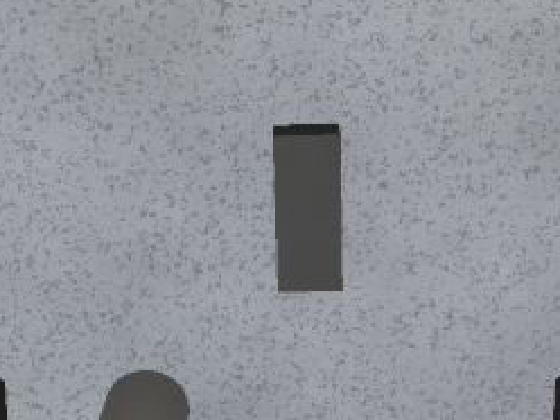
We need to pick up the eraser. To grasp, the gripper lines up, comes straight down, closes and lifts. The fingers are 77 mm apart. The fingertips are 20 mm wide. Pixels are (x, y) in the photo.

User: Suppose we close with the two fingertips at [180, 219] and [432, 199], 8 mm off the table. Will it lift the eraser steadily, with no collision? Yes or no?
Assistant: Yes
